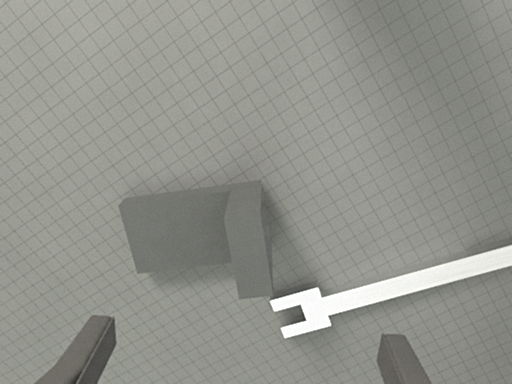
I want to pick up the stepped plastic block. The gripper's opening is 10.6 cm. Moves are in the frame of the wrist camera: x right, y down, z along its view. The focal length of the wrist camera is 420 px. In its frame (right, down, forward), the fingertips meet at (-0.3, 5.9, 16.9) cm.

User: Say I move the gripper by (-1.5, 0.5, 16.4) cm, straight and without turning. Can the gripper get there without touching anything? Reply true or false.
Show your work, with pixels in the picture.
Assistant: Path of the gripper's tip: (247, 338) to (232, 272)
Height above the table: 15.7 cm to 0.6 cm
After 15.4 cm, a finger hits the stepped plastic block at (164, 270).
Answer: false

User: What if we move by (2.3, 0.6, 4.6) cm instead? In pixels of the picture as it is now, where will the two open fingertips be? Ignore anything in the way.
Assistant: (190, 312) and (397, 325)

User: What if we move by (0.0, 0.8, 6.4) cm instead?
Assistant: (154, 306) and (345, 318)

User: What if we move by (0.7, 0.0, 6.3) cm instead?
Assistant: (166, 292) and (358, 304)
